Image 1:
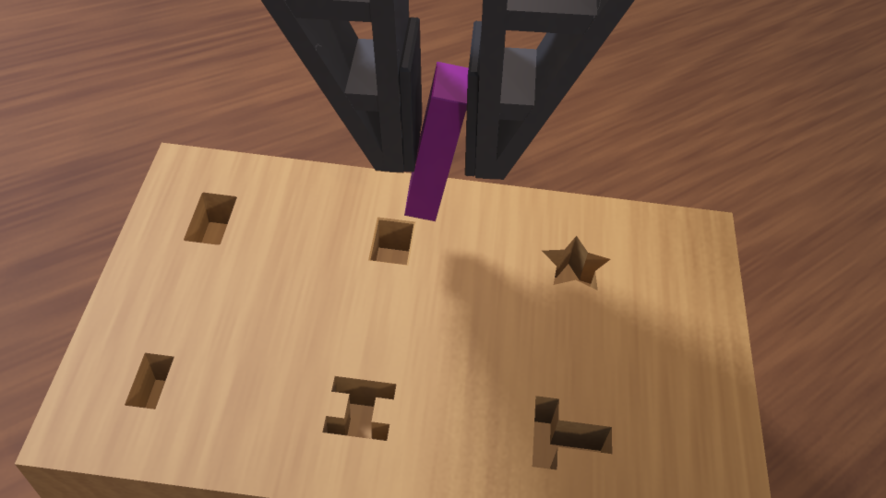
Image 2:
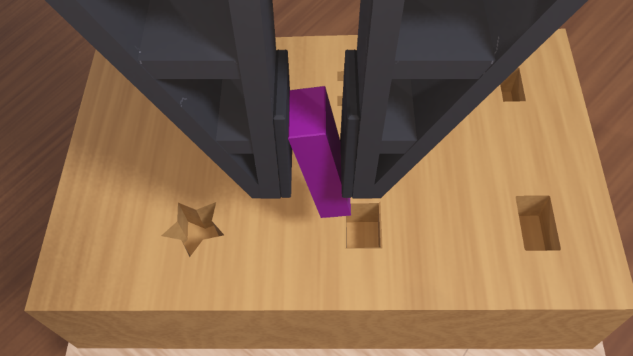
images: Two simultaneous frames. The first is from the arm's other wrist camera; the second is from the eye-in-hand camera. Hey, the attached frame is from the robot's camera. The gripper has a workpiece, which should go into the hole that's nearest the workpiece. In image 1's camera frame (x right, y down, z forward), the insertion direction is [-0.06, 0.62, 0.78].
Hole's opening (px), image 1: (392, 240)
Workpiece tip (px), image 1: (422, 201)
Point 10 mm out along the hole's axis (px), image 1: (393, 207)
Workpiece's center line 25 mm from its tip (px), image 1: (447, 100)
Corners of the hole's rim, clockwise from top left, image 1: (378, 218), (414, 222), (406, 263), (370, 259)
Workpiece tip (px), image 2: (335, 196)
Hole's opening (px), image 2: (362, 224)
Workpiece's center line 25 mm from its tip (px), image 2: (311, 125)
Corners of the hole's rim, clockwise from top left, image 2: (345, 202), (378, 202), (380, 246), (346, 247)
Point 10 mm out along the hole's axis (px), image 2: (363, 201)
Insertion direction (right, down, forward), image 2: [0.06, 0.52, 0.85]
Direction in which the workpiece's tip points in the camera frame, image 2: [0.18, 0.49, 0.85]
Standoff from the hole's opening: 12.8 mm
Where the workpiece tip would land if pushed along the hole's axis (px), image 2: (337, 225)
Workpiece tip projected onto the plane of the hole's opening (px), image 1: (419, 243)
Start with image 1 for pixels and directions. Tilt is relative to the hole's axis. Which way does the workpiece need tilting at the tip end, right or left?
Right
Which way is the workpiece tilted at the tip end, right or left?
Left
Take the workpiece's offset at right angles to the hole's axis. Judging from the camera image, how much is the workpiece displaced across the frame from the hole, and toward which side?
5.5 mm toward the right
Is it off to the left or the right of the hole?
right
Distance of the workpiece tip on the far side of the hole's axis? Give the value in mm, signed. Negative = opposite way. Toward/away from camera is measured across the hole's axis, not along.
-0.5
